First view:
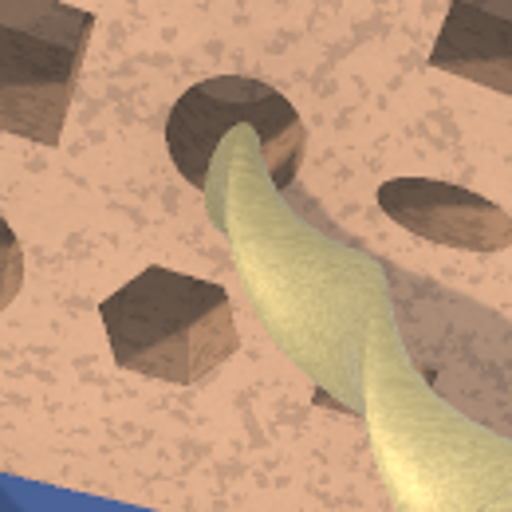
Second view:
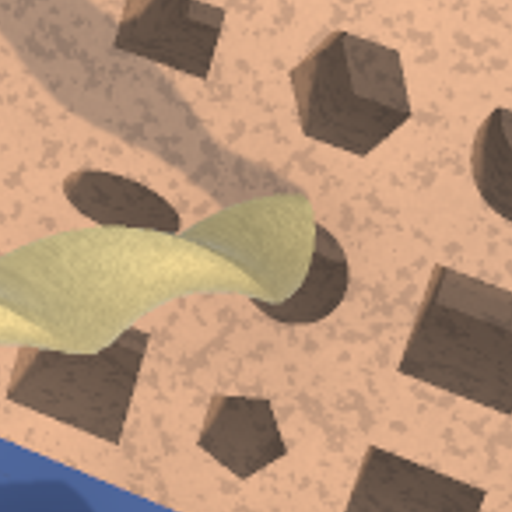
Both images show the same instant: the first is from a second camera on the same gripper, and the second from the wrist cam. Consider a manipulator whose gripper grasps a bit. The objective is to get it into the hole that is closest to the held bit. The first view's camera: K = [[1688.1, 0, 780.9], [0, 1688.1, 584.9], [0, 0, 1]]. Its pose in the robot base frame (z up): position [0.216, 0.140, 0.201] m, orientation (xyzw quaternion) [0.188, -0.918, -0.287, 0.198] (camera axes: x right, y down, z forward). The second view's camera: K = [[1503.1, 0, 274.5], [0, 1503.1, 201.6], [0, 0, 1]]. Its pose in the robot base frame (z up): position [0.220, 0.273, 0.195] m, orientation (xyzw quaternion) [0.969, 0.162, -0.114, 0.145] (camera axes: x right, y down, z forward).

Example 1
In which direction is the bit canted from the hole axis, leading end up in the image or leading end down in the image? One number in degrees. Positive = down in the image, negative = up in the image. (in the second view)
6
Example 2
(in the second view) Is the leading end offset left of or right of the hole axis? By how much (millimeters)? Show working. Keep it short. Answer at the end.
Leading end at x=293, y=245, hole at x=293, y=270
Gap along the axis ≈ 1.2 mm
Pushed straight in, it lands at x=296, y=242
Its miss has a component of 2.9 px right
Scale that way ≈ 8.11 px/mm
Offset = 2.9 / 8.11 = 0.4 mm
Answer: 0.4 mm right
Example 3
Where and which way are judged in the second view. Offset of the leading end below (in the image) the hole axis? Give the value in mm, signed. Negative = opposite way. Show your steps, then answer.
Leading end at x=293, y=245, hole at x=293, y=270
Gap along the axis ≈ 1.2 mm
Pushed straight in, it lands at x=296, y=242
Its miss has a component of 28.9 px up in the image
Scale that way ≈ 8.02 px/mm
Offset = 28.9 / 8.02 = 3.6 mm
Answer: -3.6
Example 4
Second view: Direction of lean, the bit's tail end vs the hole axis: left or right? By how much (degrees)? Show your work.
Leading end at x=293, y=245
30 mm back along its center line: x=123, y=283
If it were straight, that would be at x=216, y=326
The difference has a component of 100.5 px left
At about 9.38 px/mm, that's 100.5 / 9.38 = 10.7 mm
Its tail end leans asin(10.7 / 30) = 21° that way, so its leading end points right
Answer: 21 deg left
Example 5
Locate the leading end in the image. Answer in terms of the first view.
x=232, y=177
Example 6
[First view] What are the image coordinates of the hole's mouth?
x=236, y=140
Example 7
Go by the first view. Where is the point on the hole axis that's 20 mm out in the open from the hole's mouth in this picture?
x=239, y=226
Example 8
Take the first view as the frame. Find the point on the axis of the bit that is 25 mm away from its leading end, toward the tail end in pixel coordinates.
x=334, y=311
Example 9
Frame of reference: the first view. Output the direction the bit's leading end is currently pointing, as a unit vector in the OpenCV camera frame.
[-0.56, -0.64, 0.53]
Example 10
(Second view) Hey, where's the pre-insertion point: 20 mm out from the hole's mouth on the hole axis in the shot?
x=245, y=324
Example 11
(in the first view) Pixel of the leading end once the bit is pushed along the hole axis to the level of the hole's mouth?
x=232, y=173
